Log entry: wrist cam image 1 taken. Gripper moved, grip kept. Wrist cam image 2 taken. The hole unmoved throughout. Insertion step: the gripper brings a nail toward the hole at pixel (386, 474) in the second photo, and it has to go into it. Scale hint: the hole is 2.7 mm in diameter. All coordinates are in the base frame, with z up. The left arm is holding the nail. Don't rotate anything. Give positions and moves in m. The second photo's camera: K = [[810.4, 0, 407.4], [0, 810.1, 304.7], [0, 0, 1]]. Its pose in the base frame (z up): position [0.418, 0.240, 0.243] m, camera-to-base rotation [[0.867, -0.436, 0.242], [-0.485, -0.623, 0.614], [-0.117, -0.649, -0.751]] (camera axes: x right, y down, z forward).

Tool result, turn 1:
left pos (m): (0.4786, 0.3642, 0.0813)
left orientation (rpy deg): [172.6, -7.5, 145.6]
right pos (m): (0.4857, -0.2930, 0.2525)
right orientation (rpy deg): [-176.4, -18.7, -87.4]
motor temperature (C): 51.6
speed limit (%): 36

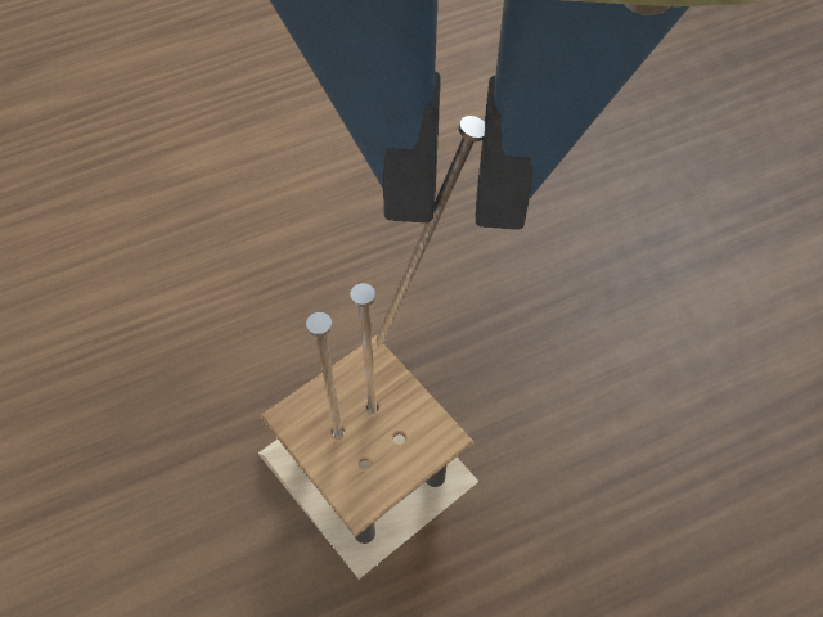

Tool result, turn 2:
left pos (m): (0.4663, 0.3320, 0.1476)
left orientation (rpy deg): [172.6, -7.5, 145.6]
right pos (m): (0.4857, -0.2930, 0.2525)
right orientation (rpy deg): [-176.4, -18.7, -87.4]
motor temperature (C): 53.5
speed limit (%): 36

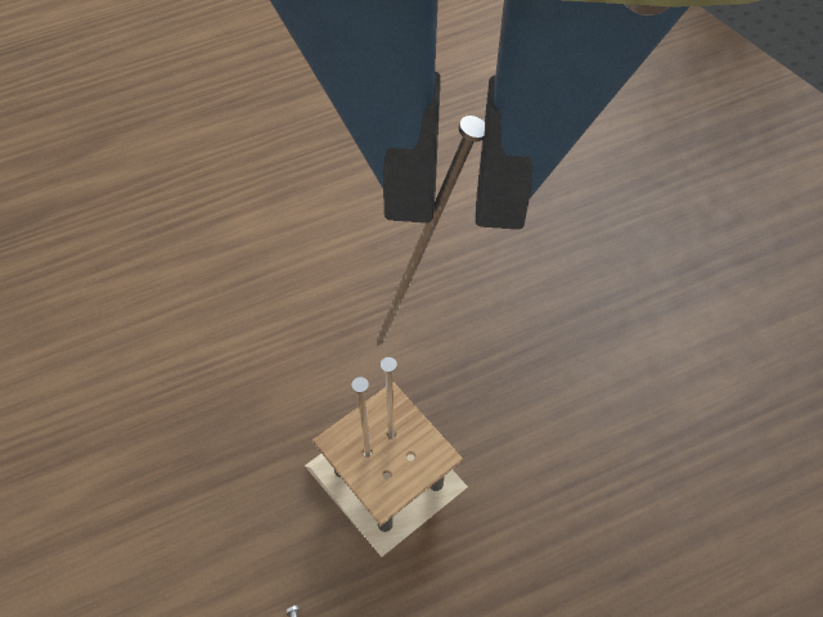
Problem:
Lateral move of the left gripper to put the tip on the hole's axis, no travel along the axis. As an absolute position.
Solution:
(0.4663, 0.3314, 0.1475)

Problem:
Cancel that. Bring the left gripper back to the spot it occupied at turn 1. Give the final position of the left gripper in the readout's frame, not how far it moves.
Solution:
(0.4786, 0.3642, 0.0813)

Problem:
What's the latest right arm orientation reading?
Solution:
[-176.4, -18.7, -87.4]
